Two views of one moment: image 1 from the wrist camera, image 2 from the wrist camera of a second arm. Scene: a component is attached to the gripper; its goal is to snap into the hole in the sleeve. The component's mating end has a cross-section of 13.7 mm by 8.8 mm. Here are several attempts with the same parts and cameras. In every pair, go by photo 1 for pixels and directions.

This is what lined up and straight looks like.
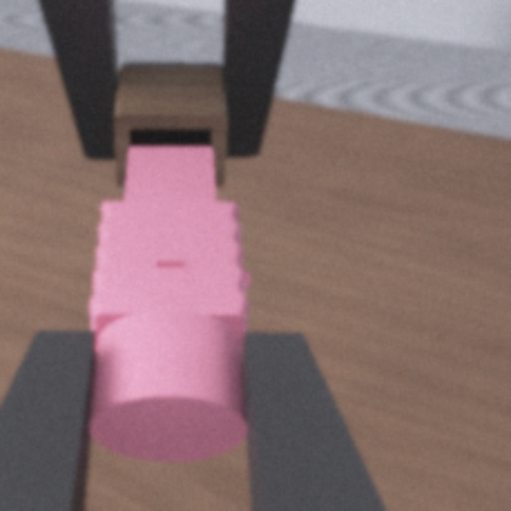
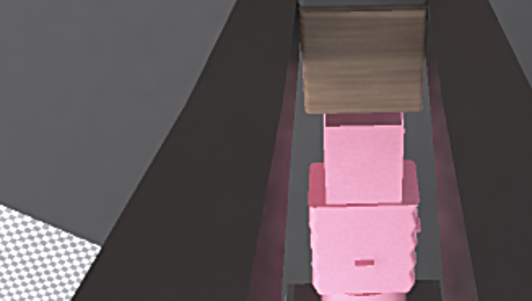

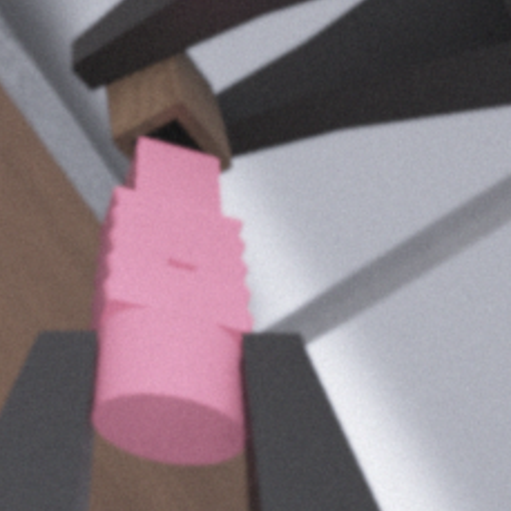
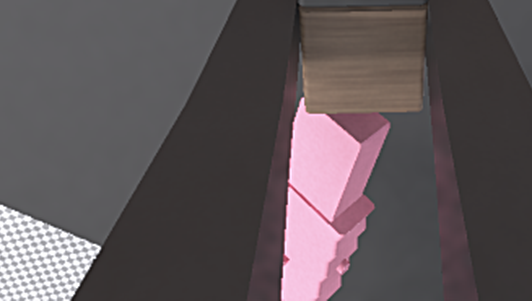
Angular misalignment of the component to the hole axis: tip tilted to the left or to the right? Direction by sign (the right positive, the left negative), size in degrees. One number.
5
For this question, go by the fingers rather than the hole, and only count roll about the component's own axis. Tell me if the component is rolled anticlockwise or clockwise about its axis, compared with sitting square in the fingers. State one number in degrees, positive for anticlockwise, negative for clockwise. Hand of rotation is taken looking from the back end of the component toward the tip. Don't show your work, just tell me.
-17
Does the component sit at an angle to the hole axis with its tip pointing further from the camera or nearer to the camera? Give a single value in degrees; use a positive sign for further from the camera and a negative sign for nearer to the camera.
15
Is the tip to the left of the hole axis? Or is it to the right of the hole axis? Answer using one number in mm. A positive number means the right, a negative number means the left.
-1.0
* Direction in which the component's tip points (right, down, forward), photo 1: [0.01, -0.59, 0.81]
